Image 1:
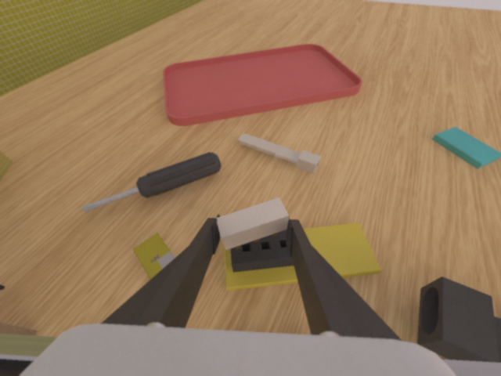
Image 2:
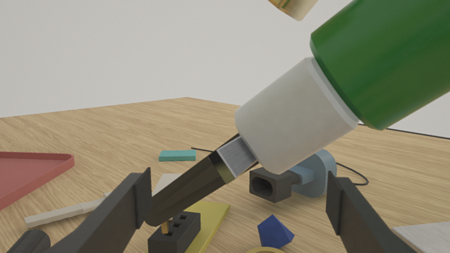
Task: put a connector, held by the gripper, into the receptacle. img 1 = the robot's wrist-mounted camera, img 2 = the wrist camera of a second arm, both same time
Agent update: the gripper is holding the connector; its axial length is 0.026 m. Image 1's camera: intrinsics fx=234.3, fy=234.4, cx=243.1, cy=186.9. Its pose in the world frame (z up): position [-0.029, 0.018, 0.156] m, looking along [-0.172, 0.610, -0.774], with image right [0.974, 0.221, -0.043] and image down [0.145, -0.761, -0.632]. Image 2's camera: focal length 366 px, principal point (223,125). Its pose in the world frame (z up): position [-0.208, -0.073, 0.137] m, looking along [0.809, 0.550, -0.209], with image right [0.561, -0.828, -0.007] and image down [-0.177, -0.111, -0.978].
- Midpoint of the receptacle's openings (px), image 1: (265,245)
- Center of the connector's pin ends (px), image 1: (256,239)
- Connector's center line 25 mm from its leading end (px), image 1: (251,218)
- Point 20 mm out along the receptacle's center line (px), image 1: (266,229)
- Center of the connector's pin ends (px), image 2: (169,221)
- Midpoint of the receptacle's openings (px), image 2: (175,224)
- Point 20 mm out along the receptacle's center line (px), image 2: (174,197)
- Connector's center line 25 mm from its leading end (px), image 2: (166,187)
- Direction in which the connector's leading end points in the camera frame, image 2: [0.05, 0.95, 0.30]
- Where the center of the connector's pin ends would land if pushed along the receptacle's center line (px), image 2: (170,228)
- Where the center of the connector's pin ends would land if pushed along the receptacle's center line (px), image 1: (256,243)
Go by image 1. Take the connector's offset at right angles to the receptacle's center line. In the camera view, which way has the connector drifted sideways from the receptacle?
To the left
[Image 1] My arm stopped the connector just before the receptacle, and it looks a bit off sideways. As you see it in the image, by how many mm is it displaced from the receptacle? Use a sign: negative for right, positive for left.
+5.6 mm
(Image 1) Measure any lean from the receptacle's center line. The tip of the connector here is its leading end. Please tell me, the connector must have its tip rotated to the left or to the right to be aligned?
To the left.
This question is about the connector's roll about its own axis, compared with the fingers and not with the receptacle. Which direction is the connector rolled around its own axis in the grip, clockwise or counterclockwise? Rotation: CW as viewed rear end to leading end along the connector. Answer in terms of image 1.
Counterclockwise
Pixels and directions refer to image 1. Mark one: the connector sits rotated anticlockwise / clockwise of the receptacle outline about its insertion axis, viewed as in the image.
anticlockwise
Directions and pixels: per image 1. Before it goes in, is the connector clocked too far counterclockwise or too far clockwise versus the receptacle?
counterclockwise
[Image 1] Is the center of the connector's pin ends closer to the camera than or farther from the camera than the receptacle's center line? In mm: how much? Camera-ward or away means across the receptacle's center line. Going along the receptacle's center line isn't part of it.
Farther, 1.0 mm
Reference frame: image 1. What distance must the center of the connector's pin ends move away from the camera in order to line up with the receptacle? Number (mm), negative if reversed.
-1.0
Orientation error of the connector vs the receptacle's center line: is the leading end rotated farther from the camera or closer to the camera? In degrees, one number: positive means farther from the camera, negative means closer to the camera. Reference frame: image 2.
5
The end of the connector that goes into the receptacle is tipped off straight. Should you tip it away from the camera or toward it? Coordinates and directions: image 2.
toward
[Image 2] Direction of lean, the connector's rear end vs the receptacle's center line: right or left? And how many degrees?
Left, 3 deg
